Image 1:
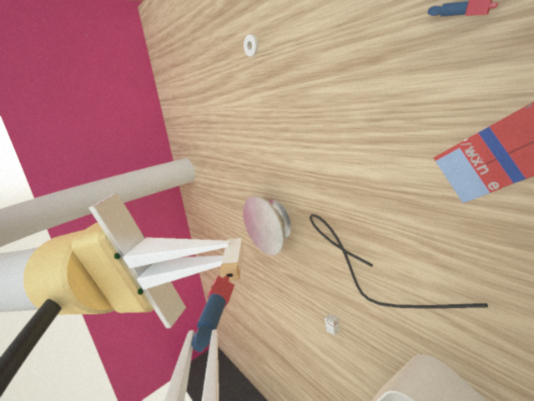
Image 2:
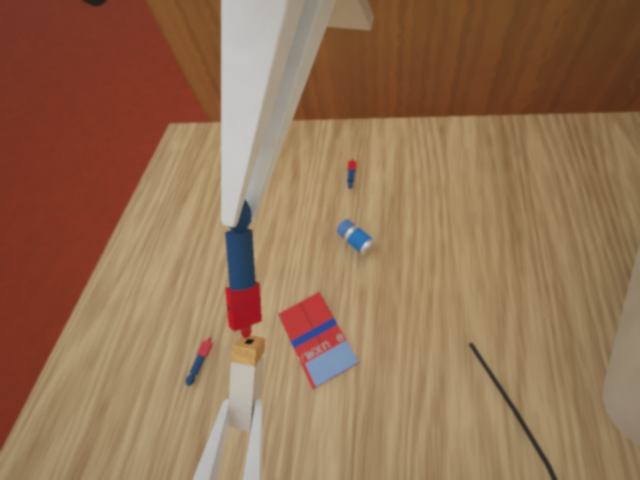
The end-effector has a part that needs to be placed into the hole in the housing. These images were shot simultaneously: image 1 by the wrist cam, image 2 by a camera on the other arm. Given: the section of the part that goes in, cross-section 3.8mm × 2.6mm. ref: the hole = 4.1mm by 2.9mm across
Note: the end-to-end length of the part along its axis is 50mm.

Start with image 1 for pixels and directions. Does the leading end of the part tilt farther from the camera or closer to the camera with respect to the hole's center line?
farther
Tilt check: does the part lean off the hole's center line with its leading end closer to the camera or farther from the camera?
farther
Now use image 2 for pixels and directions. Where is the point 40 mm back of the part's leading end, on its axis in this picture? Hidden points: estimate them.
[238, 227]
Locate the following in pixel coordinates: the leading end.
[246, 336]
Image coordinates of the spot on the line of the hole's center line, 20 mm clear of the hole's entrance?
[252, 289]
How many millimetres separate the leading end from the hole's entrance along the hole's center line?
2.3 mm
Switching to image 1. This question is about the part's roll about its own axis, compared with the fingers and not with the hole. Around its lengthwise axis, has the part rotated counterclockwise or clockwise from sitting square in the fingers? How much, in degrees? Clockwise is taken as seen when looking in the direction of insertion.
Can't tell exactly from this view: somewhere between 52° clockwise and 23° clockwise. A closer look or another angle would help.
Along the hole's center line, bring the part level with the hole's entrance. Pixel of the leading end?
[227, 274]
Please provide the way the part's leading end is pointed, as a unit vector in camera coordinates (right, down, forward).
[0.12, -0.36, 0.93]
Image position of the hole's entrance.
[229, 275]
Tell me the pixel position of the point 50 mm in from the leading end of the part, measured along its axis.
[197, 348]
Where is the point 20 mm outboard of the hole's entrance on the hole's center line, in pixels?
[224, 300]
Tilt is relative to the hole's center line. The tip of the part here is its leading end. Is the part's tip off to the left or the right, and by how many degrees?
The right, 7°
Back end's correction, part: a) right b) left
a
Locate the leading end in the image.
[226, 277]
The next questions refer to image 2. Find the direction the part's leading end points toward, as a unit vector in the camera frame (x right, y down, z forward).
[0.01, 0.96, 0.27]
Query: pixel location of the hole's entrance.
[249, 341]
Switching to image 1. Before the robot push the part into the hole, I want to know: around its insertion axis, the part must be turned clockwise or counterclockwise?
Counterclockwise
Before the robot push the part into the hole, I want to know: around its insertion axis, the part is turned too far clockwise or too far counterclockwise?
Too far clockwise
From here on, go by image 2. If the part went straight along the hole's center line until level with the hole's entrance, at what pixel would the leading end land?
[246, 342]
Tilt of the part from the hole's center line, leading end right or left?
right
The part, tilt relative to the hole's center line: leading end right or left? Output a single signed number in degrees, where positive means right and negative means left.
7
